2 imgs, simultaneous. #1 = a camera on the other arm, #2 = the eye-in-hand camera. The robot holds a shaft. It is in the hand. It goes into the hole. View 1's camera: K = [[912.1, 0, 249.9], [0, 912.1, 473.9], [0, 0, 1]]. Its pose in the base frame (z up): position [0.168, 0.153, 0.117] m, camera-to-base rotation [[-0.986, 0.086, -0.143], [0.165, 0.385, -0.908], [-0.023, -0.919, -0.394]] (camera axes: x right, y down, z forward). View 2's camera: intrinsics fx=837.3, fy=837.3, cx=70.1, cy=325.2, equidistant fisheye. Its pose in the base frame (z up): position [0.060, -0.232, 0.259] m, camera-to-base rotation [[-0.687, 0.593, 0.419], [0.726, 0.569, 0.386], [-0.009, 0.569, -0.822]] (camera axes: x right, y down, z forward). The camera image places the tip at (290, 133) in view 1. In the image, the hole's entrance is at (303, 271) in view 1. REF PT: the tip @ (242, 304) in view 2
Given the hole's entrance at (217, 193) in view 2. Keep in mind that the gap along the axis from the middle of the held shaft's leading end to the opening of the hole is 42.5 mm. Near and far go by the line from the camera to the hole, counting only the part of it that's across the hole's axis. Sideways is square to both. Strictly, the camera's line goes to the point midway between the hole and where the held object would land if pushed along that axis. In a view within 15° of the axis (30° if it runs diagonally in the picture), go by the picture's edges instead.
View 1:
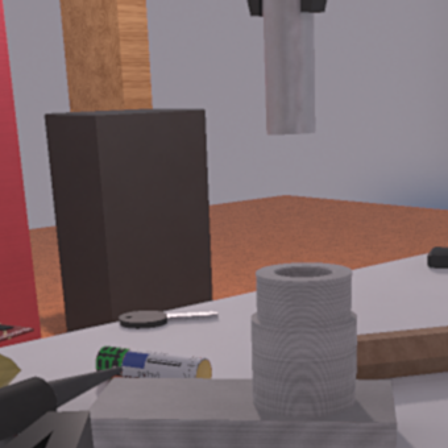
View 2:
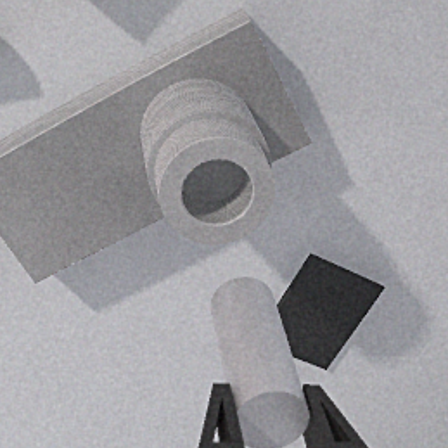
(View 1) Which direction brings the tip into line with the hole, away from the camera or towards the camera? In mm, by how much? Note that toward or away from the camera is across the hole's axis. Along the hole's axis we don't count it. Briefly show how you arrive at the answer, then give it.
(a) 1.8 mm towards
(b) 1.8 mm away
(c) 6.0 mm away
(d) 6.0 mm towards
View 1: tip at (290, 133), hole at (303, 271)
View 2: tip at (242, 304), hole at (217, 193)
Let g be the gap along the axis, d the offset away from view 1's camera, and s the offset to the right in view 1
s ≈ -3.9 mm
In view 1 it looks 40.6 mm out along the axis: 0.98 g + 0.19 d = 40.6
In view 2 it looks 25.6 mm out along the axis: 0.46 g - 0.87 d - 0.2 s = 25.6
Solving: g = 42.6 mm, d = -6.0 mm
Final answer: c
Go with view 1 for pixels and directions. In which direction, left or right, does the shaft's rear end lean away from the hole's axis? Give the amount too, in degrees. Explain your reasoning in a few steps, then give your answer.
Tip at (290, 133)
30 mm back along its center line: (288, 22)
If it were straight, that would be at (290, 22)
The difference has a component of 1.6 px left
At about 3.47 px/mm, that's 1.6 / 3.47 = 0.5 mm
Its rear end leans asin(0.5 / 30) = 1° that way, so its tip points right
Final answer: 1° left
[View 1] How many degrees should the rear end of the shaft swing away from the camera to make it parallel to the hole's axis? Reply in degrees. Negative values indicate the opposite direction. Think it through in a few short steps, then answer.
If it were straight, the shaft would be seen about 87° from end-on
It's seen about 88° from end-on
Its rear end leans 88 - 87 = 1° away from the camera, so its tip points towards the camera
Final answer: -1
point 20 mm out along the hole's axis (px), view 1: (303, 207)
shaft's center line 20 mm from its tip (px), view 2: (255, 358)
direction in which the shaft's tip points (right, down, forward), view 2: [0.03, -0.57, 0.82]
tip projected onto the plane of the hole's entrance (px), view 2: (216, 217)
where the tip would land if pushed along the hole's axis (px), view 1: (291, 275)
